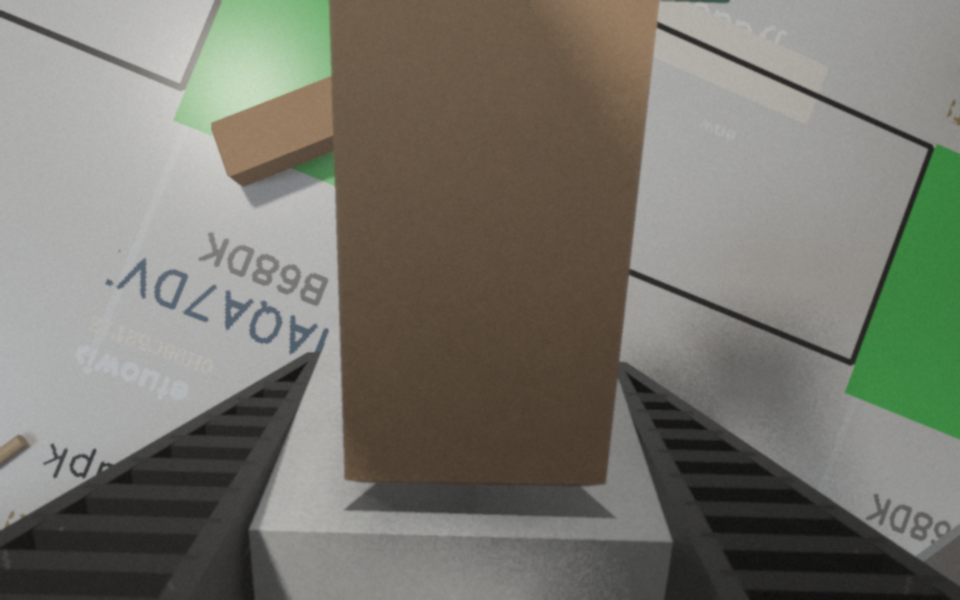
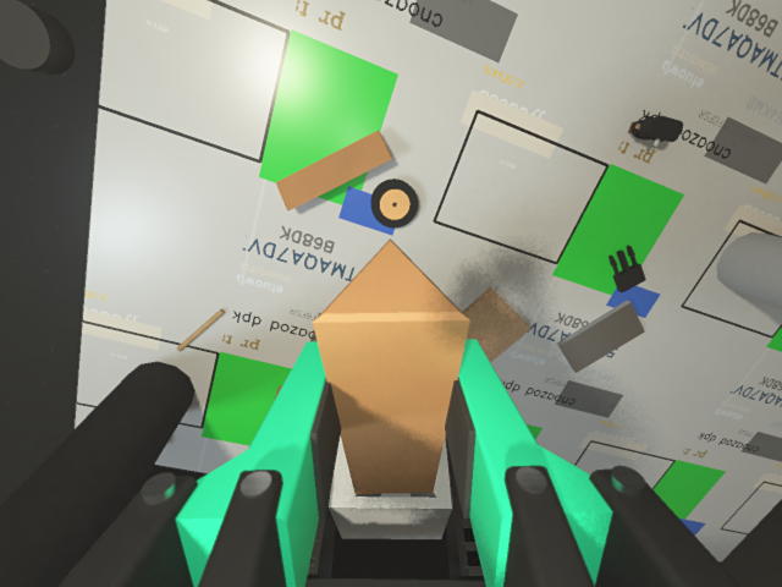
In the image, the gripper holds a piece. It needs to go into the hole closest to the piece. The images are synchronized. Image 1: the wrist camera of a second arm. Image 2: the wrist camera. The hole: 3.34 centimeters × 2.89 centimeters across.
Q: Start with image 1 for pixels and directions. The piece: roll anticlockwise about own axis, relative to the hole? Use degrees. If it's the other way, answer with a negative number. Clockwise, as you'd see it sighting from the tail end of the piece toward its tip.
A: 1
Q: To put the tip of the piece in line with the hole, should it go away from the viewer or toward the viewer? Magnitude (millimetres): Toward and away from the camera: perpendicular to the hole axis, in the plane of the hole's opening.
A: away, 0.6 mm
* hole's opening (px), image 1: (480, 469)
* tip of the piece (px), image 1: (474, 449)
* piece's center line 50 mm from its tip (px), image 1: (489, 48)
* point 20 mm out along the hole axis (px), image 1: (485, 331)
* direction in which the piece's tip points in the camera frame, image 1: [-0.04, 0.92, 0.38]
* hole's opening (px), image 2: (395, 471)
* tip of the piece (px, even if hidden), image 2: (393, 470)
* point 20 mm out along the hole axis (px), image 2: (395, 453)
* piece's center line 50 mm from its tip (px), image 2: (392, 414)
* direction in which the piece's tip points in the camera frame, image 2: [0.01, 0.72, 0.70]
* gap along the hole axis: 3.4 mm
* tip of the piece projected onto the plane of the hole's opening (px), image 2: (393, 473)
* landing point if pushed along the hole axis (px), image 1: (473, 471)
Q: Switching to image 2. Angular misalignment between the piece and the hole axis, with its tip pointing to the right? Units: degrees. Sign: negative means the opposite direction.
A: 0
